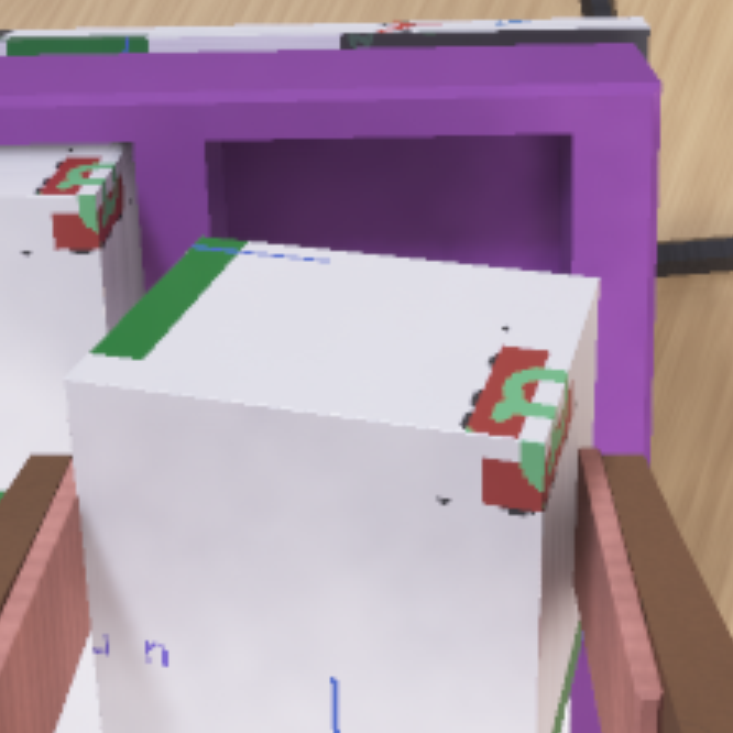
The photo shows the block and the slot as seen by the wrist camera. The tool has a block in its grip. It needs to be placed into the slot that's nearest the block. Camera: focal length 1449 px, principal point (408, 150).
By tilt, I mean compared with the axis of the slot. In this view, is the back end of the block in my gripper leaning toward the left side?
Yes
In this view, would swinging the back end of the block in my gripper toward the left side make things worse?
Yes
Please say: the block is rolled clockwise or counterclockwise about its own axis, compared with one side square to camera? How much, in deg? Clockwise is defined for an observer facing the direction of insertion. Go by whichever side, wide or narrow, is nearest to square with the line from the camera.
counterclockwise, 24°
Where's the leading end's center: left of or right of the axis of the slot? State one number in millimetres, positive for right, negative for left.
+0.8
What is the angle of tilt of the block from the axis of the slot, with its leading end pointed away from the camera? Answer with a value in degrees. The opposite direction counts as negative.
-5
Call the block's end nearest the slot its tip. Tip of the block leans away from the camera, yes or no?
No
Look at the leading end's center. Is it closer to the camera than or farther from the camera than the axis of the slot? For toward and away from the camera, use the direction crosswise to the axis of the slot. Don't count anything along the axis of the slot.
farther
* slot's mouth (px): (393, 308)
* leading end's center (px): (396, 434)
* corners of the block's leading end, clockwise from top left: (202, 236), (599, 277), (585, 627), (224, 567)
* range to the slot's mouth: 20.5 cm
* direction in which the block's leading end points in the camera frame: [0.26, -0.34, 0.90]
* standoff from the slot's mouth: 32.6 mm
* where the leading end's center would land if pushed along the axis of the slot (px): (398, 325)
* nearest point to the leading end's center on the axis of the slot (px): (390, 414)
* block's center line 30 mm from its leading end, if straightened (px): (394, 576)
